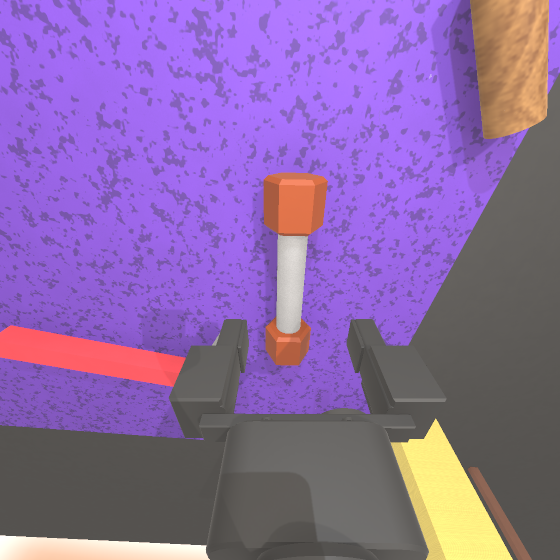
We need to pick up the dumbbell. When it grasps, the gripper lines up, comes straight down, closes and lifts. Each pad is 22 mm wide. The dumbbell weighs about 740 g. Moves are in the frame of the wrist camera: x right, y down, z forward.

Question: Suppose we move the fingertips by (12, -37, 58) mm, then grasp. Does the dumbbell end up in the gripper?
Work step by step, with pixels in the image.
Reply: Open fingertips: (269, 277) and (342, 277)
Their height above the table: 14 mm
Way in: clear.
The fingers overlap it by 18 mm from their tips.
Width at the pads: 23 mm
Once gripped, the pads press on it head-on.
Weight: about 740 g
Center of mass: (290, 282), 2 mm horizontally from the middle of where it's gripped
The pads can hold that.
Answer: Yes.

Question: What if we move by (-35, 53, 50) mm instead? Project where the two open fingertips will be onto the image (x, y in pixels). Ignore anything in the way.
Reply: (215, 380) and (292, 380)

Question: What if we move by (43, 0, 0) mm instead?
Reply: (312, 332) and (412, 331)
